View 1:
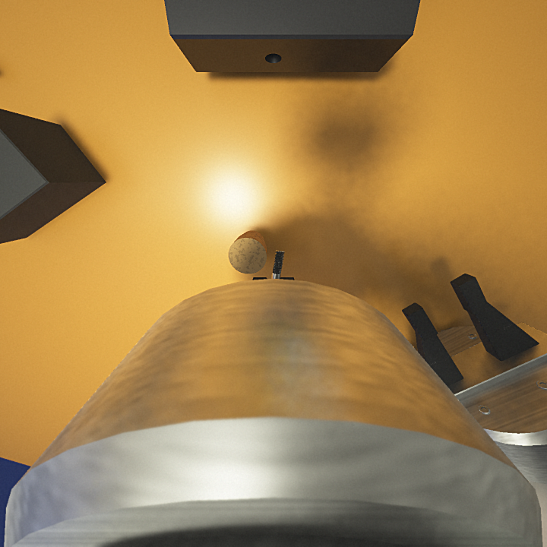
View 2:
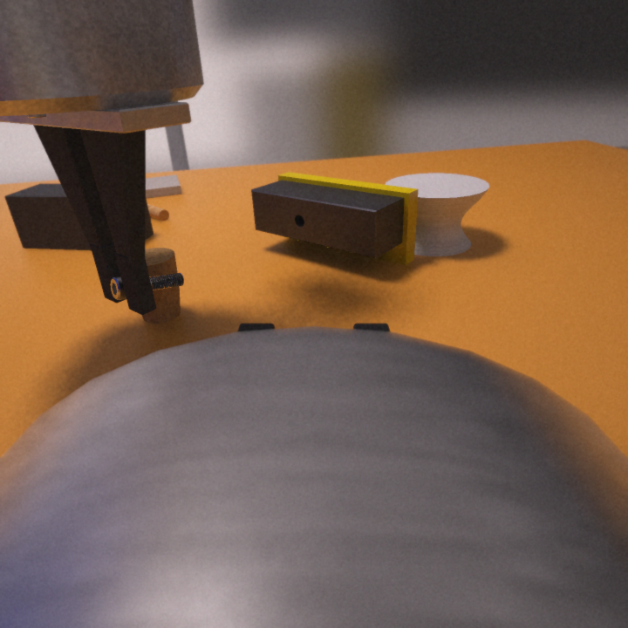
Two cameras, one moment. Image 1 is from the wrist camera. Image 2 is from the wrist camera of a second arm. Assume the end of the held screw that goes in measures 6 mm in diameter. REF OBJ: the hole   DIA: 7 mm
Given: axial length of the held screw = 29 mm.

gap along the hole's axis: 86.1 mm
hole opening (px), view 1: x=273, y=58
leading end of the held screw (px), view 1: x=280, y=250
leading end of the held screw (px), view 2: x=181, y=279
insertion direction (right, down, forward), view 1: [0.00, -0.90, -0.43]
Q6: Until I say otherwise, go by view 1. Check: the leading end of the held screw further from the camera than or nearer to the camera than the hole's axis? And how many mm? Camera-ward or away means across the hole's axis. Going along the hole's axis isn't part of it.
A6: further, 2.0 mm
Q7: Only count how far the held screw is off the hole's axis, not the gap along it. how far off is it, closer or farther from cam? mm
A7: farther, 2.0 mm
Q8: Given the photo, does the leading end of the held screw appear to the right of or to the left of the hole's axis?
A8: right
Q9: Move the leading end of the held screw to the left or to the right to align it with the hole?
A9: left
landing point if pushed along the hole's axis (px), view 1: x=283, y=61
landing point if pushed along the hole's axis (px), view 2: x=305, y=225
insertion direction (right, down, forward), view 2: [0.62, -0.40, 0.67]
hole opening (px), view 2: x=299, y=220
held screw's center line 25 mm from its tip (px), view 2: x=124, y=287
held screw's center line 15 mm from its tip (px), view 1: x=276, y=273
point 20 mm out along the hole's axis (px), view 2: x=275, y=230
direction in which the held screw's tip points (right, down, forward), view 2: [0.74, -0.18, 0.65]
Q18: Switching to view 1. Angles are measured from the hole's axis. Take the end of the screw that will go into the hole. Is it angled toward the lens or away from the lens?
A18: Away from the lens
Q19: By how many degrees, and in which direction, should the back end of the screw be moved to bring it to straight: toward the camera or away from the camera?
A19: 11°, away from the camera
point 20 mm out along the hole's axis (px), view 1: x=273, y=117
